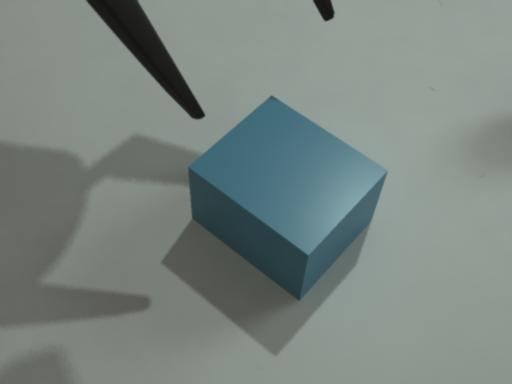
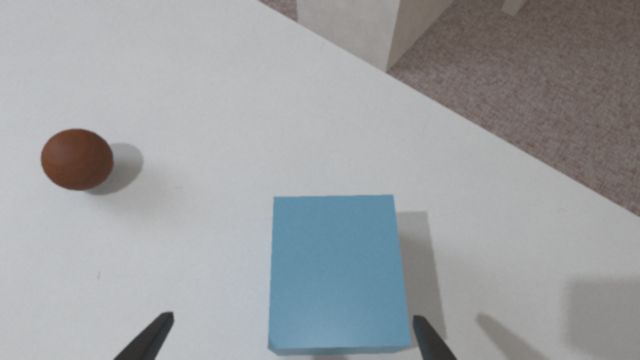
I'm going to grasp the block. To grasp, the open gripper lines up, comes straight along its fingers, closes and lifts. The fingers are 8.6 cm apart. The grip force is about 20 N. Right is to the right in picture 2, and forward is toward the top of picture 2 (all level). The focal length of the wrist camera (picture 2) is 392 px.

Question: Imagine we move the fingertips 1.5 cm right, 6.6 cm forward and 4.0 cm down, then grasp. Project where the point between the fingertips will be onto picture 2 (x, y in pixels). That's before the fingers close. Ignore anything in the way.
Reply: [330, 199]

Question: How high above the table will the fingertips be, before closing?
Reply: 4.1 cm

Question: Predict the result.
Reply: It's held firmly, and lifts cleanly.

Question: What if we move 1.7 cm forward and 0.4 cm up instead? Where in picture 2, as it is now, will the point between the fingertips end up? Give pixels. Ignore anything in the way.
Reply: [294, 268]

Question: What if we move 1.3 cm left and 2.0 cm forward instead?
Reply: [260, 264]

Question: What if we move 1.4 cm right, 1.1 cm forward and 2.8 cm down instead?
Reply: [329, 301]

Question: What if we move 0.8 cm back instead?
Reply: [292, 342]

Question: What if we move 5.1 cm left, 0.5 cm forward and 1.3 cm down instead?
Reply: [166, 310]

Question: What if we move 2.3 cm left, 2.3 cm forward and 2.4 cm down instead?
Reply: [247, 273]
